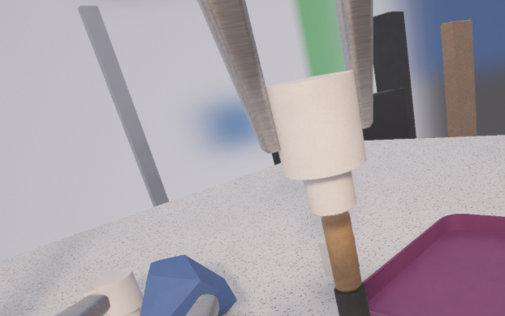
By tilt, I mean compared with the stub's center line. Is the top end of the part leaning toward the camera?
Yes
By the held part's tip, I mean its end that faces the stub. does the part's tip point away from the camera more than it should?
yes
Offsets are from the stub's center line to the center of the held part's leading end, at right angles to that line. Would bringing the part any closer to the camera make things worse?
Yes
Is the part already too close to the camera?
Yes
